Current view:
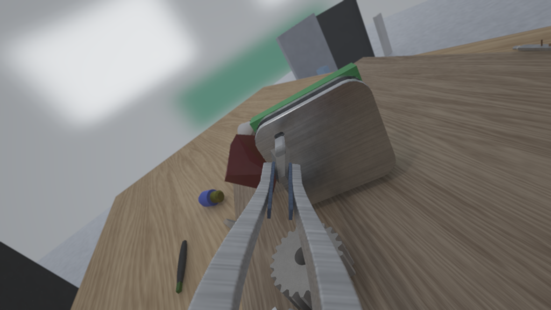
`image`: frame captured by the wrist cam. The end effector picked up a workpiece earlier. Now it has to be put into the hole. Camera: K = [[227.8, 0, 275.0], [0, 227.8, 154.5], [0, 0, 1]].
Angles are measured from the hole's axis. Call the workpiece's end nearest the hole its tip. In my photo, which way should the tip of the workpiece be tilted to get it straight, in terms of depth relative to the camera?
Away from the camera

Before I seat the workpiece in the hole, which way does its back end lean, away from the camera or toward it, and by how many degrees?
Away from the camera, by 5 degrees.

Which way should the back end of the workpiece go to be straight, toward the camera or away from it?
Toward the camera, by 5°.

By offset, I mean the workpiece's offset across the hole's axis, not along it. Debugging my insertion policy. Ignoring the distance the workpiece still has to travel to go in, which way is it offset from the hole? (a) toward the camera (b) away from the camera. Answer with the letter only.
a

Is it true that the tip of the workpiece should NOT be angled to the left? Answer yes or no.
yes

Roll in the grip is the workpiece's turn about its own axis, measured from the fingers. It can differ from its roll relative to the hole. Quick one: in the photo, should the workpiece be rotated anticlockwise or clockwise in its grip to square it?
It should be rotated clockwise in its grip.

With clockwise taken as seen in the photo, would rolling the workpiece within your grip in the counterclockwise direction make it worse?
Yes

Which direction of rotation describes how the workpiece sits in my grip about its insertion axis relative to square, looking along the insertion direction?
Counterclockwise
